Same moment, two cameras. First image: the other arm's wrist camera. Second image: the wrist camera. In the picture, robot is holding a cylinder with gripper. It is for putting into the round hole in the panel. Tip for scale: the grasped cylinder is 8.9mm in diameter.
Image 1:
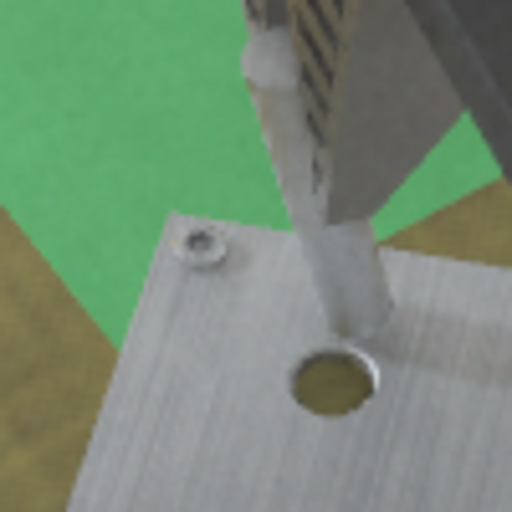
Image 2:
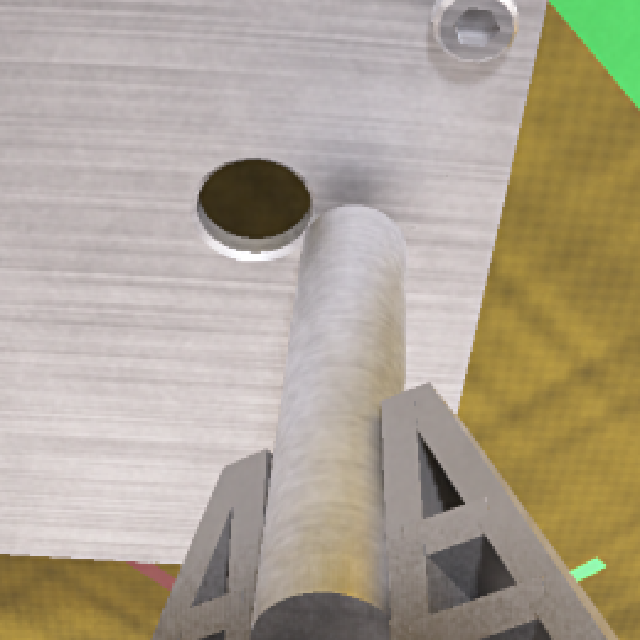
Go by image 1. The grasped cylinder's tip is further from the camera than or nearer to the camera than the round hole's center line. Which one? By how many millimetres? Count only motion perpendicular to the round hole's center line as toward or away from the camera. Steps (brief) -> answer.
Image 1: leading end at [356, 308], round hole at [333, 380]
Image 2: leading end at [354, 251], round hole at [254, 211]
Let g be the gap along the axis, d the offset away from image 1's camera, and s the offset to the right in image 1
s ≈ 3.4 mm
In image 1 it looks 8.5 mm out along the axis: 0.59 g + 0.81 d - 0.01 s = 8.5
In image 2 it looks 3.0 mm out along the axis: 0.58 g - 0.21 d + 0.79 s = 3.0
Solving: g = 3.4 mm, d = 8.0 mm
Answer: further, 8.0 mm

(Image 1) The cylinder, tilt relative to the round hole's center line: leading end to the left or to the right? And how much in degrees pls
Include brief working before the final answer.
Leading end at [356, 308]
30 mm back along its center line: [311, 152]
If it were straight, that would be at [347, 140]
The difference has a component of 36.8 px to the left
At about 9.09 px/mm, that's 36.8 / 9.09 = 4.0 mm
Its tail end leans asin(4.0 / 30) = 8° that way, so its leading end points to the right
Answer: right, 8°

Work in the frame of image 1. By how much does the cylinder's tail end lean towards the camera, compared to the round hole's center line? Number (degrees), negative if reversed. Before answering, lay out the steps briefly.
Leading end at [356, 308]
30 mm back along its center line: [311, 152]
If it were straight, that would be at [347, 140]
The difference has a component of 8.0 px nearer to the camera
At about 6.9 px/mm, that's 8.0 / 6.9 = 1.2 mm
Its tail end leans asin(1.2 / 30) = 2° that way, so its leading end points further from the camera
Answer: 2
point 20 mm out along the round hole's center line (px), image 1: [326, 276]
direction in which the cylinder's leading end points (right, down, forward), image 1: [0.09, 0.46, 0.88]
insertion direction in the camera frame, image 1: [-0.04, 0.51, 0.86]
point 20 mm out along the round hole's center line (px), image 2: [245, 366]
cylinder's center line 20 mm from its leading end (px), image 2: [344, 388]
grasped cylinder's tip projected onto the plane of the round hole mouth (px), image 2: [353, 227]
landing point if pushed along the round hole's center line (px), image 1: [357, 325]
